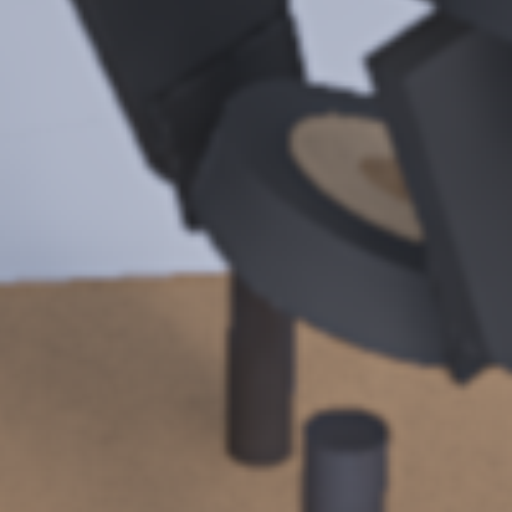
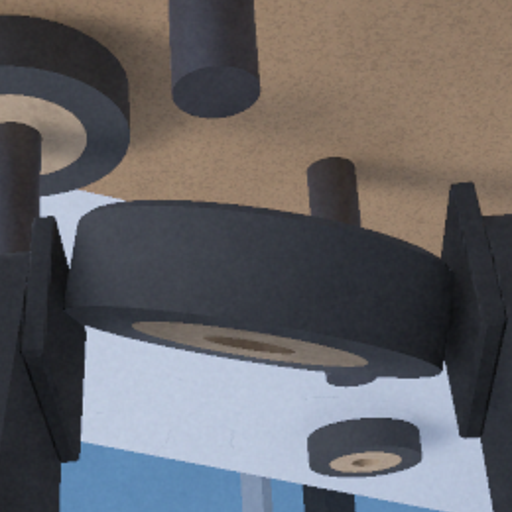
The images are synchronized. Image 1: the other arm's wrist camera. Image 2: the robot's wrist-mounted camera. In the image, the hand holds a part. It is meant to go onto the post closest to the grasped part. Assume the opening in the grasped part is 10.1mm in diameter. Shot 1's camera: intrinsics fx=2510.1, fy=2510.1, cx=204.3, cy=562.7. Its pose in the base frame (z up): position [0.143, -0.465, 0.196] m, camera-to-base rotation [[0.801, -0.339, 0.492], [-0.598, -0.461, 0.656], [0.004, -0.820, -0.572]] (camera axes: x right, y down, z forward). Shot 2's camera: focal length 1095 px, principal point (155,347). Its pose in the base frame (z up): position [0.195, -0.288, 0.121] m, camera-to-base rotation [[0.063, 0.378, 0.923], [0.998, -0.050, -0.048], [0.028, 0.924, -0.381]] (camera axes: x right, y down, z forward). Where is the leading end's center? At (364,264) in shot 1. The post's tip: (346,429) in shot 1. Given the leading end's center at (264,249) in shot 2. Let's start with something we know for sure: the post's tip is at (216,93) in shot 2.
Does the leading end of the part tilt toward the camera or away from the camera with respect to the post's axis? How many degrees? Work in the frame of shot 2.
toward, 16 degrees
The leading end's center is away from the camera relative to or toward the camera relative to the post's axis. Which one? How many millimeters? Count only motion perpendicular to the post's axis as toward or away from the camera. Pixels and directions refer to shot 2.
away, 5.4 mm
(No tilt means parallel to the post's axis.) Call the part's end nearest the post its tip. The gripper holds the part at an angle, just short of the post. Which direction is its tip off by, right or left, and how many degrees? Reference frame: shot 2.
Right, 13 degrees
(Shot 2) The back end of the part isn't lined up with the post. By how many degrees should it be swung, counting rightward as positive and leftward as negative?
+13°
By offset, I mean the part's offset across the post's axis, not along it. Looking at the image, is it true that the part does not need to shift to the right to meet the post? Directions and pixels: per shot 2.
Yes
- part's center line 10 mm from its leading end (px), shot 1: (400,186)
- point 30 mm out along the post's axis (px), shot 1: (357,183)
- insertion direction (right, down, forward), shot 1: [0.00, 0.82, 0.57]
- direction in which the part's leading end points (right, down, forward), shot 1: [-0.35, 0.77, 0.54]
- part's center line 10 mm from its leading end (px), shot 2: (249,339)
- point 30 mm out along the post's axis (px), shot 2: (230,342)
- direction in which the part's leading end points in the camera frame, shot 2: [0.17, -0.98, 0.09]
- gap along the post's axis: 17.0 mm
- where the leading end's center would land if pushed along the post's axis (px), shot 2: (254,117)
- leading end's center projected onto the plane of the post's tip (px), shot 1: (358,398)
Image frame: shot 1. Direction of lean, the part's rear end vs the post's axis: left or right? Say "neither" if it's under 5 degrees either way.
right
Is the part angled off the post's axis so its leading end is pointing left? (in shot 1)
yes
